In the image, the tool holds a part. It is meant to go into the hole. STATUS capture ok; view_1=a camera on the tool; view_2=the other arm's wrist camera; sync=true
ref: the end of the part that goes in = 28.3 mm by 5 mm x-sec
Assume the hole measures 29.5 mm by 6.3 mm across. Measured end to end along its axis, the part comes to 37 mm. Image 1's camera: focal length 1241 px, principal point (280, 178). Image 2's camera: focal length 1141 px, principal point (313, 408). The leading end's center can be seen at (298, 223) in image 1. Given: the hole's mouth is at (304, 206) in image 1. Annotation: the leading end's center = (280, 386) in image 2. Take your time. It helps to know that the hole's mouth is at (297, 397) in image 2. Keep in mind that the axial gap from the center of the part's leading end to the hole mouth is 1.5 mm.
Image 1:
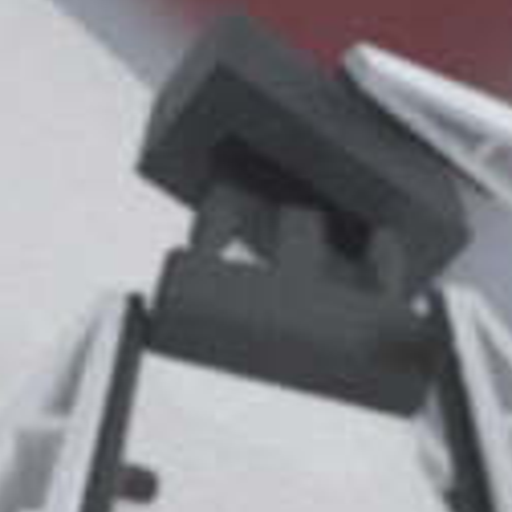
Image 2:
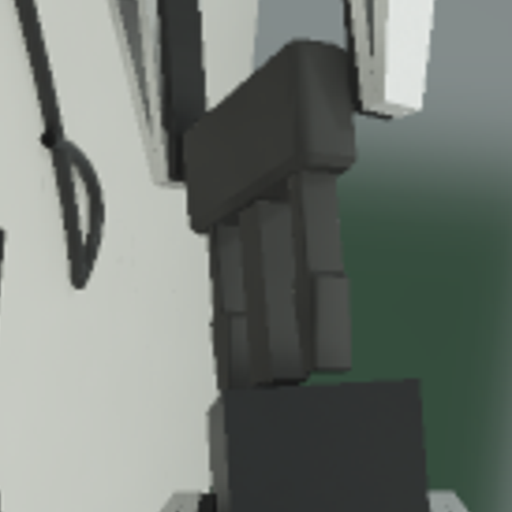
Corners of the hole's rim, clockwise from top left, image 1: (230, 129), (403, 247), (375, 279), (202, 163)
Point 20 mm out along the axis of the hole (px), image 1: (307, 277)
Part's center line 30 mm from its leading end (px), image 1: (289, 333)
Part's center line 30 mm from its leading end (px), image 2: (261, 142)
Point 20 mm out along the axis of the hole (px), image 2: (285, 232)
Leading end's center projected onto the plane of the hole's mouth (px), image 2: (281, 398)
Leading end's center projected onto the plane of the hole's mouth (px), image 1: (298, 218)
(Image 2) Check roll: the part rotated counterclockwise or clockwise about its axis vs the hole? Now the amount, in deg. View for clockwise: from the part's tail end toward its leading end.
Counterclockwise, 21.6°
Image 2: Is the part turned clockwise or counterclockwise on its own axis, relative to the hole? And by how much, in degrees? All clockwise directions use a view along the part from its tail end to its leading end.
Counterclockwise, 21.6°
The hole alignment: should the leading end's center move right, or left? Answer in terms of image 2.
Right
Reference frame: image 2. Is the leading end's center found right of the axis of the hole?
No
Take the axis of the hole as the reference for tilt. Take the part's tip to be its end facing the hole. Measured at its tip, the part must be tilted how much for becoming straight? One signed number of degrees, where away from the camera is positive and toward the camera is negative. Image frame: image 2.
+3.0°
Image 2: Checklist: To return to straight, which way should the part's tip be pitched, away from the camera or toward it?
The tip should be pitched 3.0° away from the camera.
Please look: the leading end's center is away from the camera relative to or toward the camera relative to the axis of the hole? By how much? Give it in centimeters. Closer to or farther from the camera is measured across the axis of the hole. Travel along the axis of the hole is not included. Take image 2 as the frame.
Toward, 0.06 cm
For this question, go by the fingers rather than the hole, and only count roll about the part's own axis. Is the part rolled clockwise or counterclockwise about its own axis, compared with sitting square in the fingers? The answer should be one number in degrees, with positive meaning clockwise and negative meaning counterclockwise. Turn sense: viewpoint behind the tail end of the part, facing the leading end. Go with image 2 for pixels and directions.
15.4
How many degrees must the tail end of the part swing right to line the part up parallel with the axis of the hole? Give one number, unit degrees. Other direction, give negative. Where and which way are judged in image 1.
2.5
